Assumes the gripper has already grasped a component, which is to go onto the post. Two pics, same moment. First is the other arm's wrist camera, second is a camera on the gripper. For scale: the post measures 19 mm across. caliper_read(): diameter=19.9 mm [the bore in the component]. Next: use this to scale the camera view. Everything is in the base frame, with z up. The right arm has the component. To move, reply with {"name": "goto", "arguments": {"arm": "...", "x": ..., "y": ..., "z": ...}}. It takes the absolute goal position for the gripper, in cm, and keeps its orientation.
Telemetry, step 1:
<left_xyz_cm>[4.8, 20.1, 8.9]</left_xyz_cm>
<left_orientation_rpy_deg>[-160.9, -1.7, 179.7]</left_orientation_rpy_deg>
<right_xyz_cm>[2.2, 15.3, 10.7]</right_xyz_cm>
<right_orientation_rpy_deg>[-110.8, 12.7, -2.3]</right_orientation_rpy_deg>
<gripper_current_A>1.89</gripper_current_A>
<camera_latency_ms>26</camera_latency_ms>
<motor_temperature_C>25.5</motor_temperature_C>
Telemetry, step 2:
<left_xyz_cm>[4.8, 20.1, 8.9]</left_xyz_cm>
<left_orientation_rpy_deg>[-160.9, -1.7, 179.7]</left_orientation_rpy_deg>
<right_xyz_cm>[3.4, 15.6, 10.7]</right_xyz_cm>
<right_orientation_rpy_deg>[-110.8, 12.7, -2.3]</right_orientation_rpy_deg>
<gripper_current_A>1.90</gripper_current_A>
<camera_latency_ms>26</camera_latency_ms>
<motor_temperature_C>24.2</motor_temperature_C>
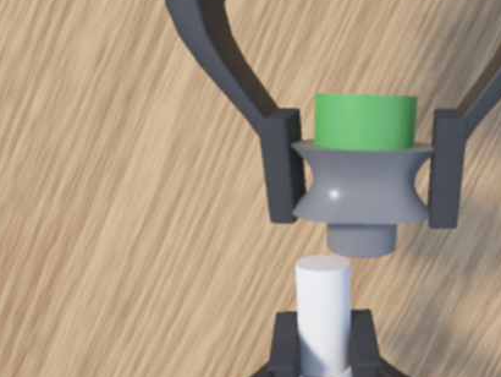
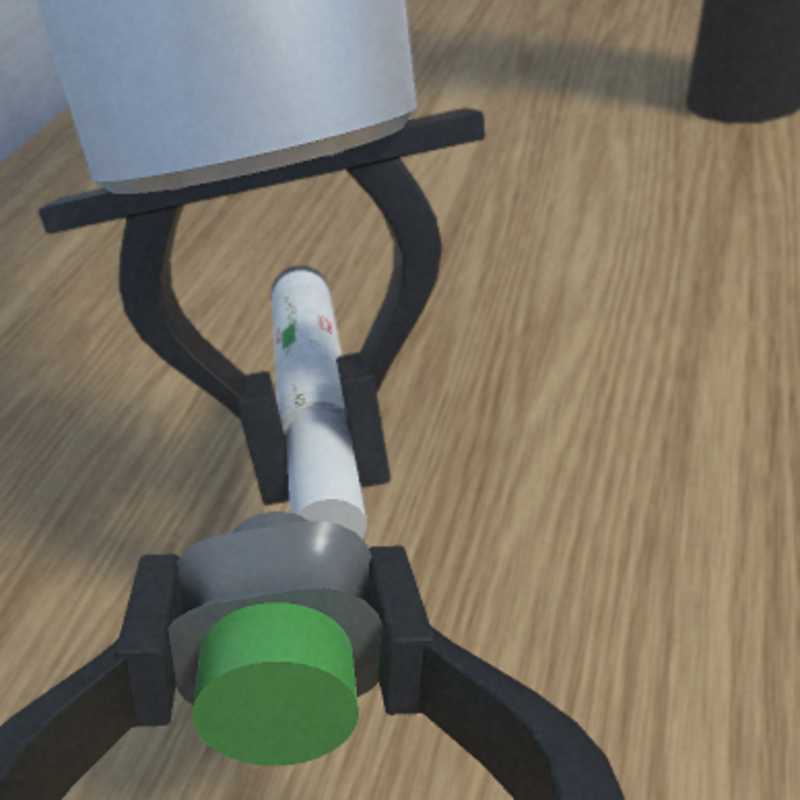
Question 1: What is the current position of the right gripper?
[3.4, 15.6, 10.7]
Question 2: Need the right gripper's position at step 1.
[2.2, 15.3, 10.7]
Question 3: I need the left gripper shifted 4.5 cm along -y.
{"name": "goto", "arguments": {"arm": "left", "x": 4.8, "y": 15.6, "z": 8.9}}
